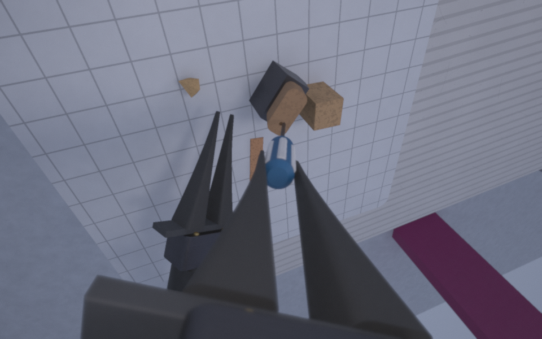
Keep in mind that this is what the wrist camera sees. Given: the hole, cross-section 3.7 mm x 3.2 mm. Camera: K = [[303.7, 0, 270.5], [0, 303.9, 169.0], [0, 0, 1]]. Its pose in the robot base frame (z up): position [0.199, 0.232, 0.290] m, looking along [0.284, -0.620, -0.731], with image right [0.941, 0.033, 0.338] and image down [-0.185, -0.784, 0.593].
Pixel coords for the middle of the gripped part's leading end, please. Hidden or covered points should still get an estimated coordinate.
[283, 124]
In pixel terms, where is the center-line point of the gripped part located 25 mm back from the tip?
[283, 131]
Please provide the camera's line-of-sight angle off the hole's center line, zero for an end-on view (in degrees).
18.8
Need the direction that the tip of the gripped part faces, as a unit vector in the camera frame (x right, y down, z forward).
[0.07, -0.36, 0.93]
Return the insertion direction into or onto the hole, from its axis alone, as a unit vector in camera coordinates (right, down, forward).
[-0.03, -0.45, 0.89]
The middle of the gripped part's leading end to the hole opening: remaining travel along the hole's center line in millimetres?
Can't tell exactly from this far: roughly 0 to 15 mm. A closer look would settle it.
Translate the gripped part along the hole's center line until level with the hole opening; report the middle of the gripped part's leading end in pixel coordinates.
[283, 120]
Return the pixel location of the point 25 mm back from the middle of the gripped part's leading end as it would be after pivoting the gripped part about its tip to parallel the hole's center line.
[286, 134]
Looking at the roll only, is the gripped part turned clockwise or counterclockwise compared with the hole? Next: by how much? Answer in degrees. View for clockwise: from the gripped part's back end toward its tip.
Hard to tell from this view: somewhere between 4.0° clockwise and 62.0° counterclockwise. A closer look or another angle would help.
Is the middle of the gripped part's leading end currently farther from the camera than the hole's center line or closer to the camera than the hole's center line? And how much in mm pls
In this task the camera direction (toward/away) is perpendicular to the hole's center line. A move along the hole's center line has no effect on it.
2.7 mm closer
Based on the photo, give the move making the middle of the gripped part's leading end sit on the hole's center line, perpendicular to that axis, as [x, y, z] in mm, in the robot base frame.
[-1.9, -3.1, 0.0]
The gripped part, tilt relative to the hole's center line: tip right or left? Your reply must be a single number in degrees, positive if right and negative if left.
4.1
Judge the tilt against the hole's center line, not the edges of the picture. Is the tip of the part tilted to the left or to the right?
The tip is tilted to the right.
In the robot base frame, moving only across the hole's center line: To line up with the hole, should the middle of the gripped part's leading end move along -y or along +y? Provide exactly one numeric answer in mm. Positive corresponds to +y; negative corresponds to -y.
-3.1
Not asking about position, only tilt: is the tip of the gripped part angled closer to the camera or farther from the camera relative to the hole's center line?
Farther
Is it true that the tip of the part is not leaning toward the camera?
Yes
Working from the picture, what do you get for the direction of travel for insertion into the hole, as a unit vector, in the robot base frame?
[0.31, -0.20, -0.93]
